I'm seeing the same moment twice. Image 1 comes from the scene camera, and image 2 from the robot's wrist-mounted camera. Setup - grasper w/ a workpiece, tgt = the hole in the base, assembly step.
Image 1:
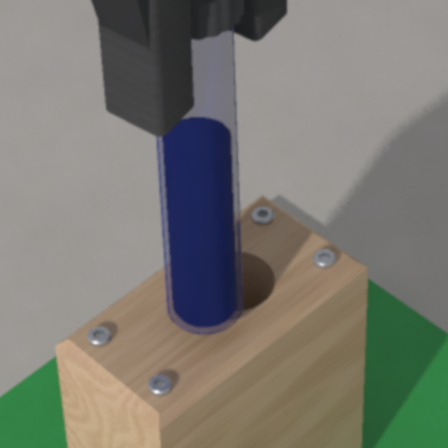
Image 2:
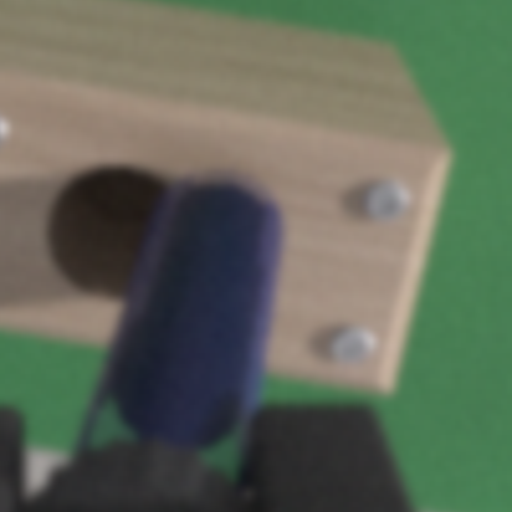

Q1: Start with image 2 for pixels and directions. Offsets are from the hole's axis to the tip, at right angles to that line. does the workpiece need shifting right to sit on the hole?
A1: no
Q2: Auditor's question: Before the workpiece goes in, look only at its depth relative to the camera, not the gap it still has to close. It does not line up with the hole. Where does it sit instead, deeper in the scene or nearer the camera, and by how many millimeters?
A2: Nearer the camera, 1.8 mm
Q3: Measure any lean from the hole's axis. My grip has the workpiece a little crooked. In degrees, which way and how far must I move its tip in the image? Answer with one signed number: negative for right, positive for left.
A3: 4.9°
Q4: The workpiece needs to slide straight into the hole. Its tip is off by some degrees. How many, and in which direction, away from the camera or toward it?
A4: 4.6 degrees, toward the camera.
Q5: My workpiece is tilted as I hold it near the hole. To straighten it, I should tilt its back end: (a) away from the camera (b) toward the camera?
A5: b
